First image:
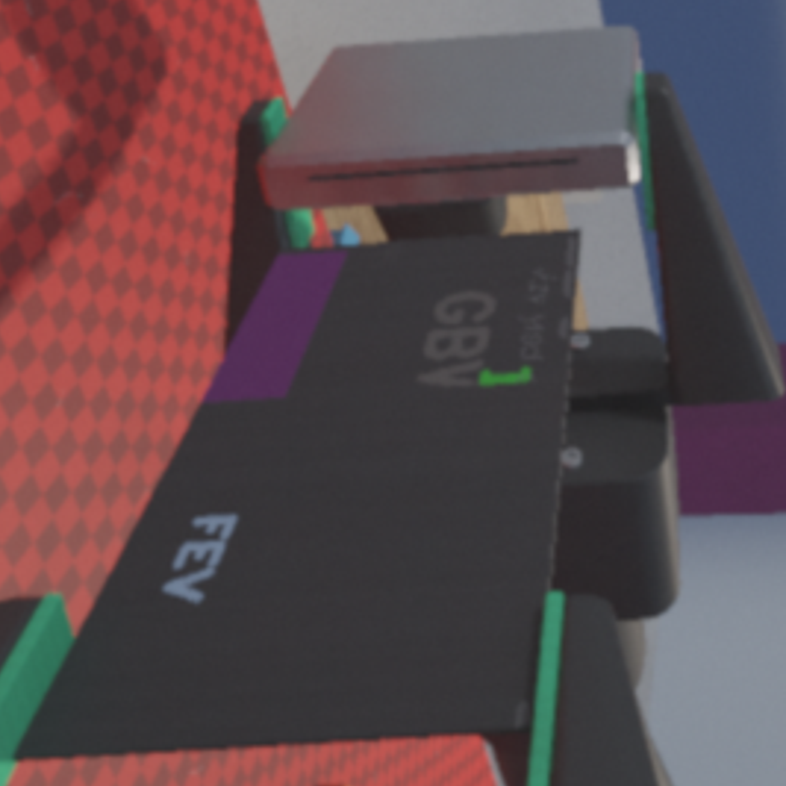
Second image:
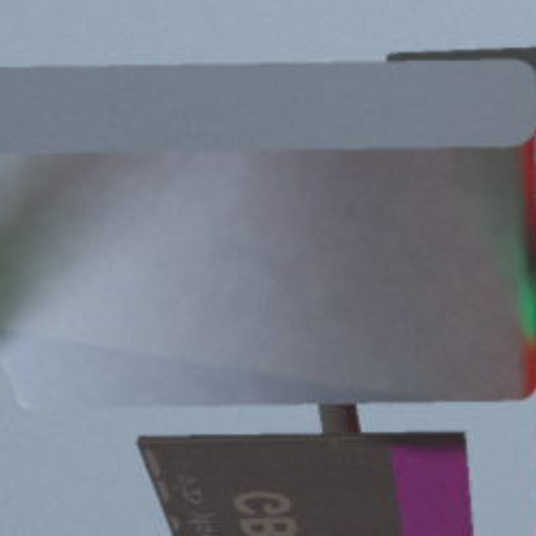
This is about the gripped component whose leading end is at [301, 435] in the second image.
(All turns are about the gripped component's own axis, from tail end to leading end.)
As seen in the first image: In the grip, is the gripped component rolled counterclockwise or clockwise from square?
Counterclockwise

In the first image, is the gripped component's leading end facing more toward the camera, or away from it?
Away

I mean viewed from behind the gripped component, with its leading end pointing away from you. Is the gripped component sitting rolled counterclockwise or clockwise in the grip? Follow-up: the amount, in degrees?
Counterclockwise, 5°

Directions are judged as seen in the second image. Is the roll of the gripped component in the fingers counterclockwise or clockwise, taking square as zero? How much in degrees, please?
Clockwise, 5°
